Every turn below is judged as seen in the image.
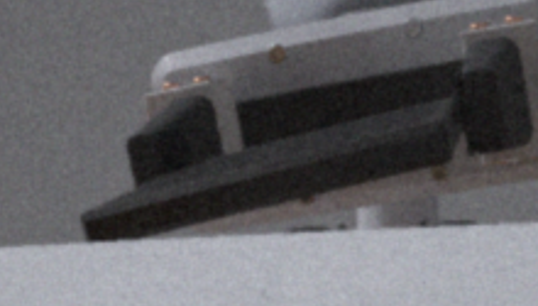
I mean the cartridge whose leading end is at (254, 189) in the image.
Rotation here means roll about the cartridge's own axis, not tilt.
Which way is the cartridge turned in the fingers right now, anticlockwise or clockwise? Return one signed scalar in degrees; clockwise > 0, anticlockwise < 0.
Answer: -4

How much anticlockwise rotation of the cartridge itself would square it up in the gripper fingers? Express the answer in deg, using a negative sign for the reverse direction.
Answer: -4
